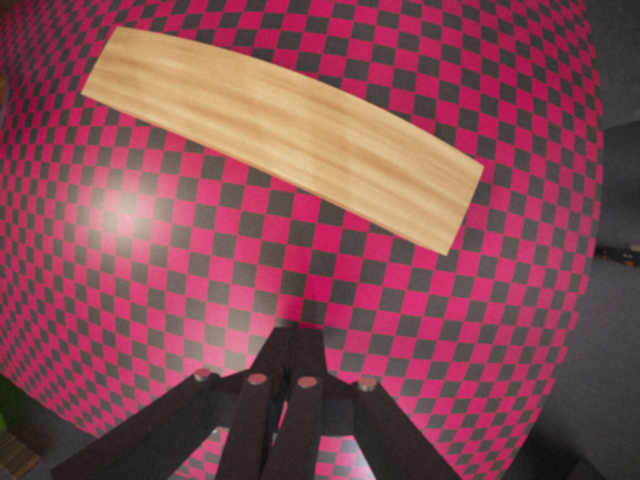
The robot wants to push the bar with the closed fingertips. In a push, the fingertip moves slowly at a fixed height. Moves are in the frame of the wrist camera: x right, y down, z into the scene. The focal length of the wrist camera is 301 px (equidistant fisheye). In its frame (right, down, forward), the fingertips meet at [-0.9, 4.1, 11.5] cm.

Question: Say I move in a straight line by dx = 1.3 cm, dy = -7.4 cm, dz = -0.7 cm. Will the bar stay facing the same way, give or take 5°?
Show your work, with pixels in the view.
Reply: The push goes from [297, 342] to [332, 148].
In the view, it goes mostly up.
The center of mass is at [258, 119]. Projected to the push's height, it's at [263, 125].
The push's line passes right of the center of mass.
Pushing up, right of the center of mass, turns it counterclockwise.
Answer: No

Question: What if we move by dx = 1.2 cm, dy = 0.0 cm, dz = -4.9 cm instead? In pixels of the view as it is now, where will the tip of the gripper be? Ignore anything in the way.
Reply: [333, 407]

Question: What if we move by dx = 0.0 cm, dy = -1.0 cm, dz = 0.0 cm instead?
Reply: [297, 319]
